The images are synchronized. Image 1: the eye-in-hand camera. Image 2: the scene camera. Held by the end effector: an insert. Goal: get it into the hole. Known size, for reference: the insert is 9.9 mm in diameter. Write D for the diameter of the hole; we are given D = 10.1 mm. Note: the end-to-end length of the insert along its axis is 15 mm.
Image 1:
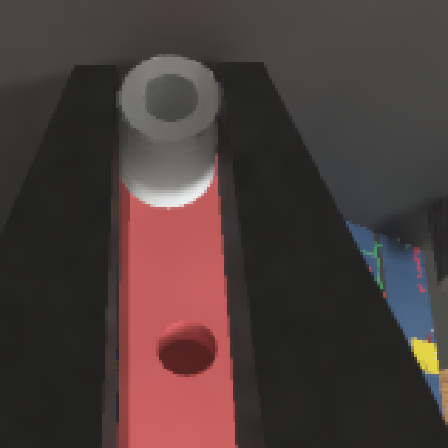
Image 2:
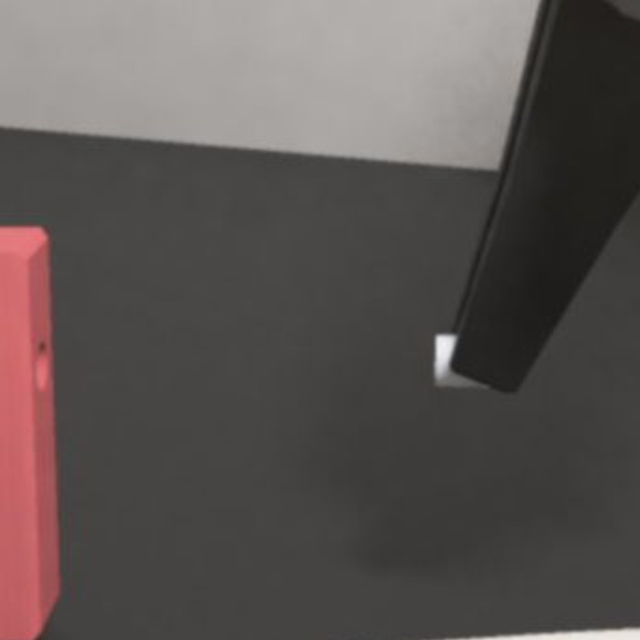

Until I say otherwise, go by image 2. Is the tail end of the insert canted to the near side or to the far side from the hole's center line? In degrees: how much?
near side, 1°
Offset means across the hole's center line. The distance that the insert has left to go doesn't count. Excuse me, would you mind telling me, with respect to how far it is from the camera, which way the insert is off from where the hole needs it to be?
Too far from the camera
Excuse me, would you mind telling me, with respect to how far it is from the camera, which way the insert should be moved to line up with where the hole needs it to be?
Nearer the camera
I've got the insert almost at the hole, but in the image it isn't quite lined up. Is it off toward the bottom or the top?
top
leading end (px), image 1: x=166, y=165
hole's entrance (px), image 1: x=187, y=348
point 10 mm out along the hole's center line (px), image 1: x=188, y=332
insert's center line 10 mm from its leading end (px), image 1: x=169, y=121
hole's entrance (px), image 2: x=42, y=366
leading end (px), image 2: x=436, y=360
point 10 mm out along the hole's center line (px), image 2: x=91, y=367
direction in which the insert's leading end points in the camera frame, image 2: [-0.99, -0.02, 0.12]
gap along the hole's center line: 78 mm
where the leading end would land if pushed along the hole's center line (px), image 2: x=45, y=353
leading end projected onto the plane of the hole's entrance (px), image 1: x=163, y=357
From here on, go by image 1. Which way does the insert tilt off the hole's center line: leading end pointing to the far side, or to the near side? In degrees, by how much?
near side, 1°
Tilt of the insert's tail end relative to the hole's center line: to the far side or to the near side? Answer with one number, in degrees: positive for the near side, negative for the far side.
-1
